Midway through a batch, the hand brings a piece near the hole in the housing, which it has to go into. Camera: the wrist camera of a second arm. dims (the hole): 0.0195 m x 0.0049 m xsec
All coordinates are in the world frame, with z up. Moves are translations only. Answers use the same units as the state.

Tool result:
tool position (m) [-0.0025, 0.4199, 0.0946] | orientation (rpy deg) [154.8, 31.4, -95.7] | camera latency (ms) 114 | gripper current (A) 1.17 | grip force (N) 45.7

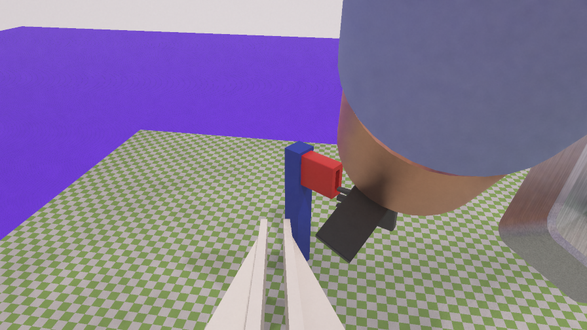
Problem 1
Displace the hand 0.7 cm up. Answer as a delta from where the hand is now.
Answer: [0.0000, 0.0000, 0.0070]
